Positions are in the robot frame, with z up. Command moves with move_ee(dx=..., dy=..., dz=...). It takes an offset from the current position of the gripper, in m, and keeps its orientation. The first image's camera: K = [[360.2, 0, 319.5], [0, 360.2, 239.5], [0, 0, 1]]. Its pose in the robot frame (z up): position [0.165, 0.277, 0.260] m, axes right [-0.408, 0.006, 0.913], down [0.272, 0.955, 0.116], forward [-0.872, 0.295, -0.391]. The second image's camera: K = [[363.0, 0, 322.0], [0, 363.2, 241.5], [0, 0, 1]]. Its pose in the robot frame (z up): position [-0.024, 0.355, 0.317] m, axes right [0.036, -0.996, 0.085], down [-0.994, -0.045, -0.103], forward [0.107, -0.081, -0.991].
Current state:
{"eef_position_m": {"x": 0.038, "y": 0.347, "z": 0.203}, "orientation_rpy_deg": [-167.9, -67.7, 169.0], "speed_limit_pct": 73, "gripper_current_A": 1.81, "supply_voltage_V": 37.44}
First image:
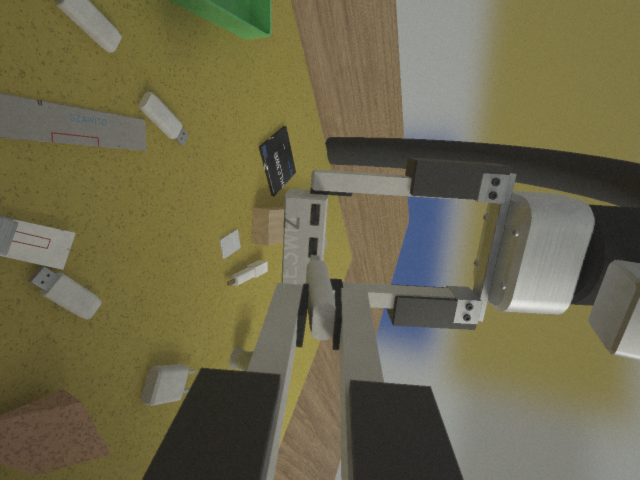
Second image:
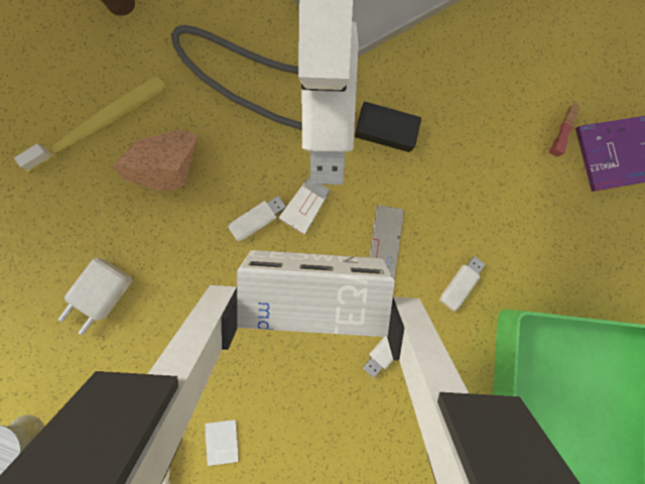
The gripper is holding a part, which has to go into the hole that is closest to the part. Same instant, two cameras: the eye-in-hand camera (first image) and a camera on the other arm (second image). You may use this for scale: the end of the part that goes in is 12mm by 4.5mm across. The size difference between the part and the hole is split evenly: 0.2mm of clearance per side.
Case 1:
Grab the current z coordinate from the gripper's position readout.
0.203 m

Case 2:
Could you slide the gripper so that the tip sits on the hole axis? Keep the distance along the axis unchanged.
move_ee(dx=0.001, dy=0.002, dz=-0.002)

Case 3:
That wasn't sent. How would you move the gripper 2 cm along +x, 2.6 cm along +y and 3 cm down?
move_ee(dx=0.020, dy=0.026, dz=-0.030)
